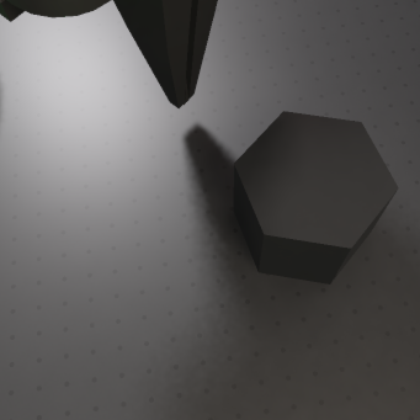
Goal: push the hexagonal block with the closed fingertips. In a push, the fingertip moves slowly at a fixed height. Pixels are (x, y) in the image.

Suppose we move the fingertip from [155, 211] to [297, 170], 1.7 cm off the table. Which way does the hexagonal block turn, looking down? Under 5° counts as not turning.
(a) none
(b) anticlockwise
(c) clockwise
c
